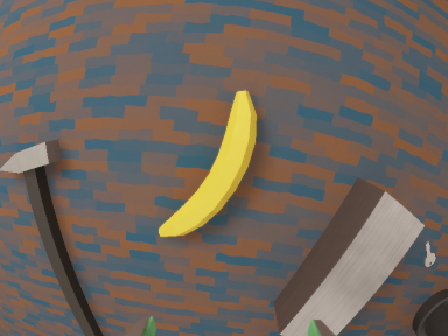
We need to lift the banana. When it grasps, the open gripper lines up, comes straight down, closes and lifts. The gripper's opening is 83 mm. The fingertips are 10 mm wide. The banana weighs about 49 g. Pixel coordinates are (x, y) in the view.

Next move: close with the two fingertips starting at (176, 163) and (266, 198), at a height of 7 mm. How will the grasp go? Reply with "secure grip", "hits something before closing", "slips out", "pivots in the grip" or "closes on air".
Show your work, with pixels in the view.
Way in: clear.
The fingers overlap it by 16 mm from their tips.
Width at the pads: 27 mm
Once gripped, the pads press on it about 10° from head-on.
Weight: about 49 g
Center of mass: (216, 178), 6 mm horizontally from the middle of where it's gripped
The pads can hold that.
Answer: secure grip
